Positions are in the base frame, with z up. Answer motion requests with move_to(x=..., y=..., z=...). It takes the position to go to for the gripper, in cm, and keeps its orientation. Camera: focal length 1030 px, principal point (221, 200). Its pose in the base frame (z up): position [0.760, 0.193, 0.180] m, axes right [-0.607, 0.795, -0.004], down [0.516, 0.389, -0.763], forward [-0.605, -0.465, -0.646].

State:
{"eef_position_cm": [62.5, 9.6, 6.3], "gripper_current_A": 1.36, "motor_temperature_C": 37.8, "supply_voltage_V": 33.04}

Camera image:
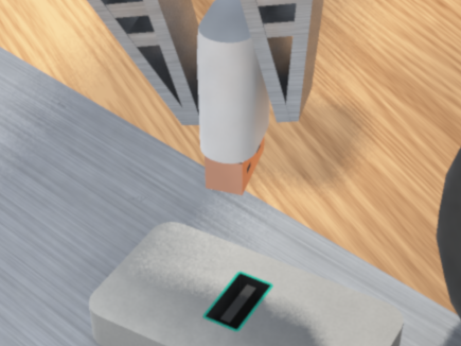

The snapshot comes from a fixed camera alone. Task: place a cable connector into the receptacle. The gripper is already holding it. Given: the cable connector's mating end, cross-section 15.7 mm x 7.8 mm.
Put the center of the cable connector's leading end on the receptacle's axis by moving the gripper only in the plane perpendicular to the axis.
move_to(x=62.6, y=9.8, z=6.3)
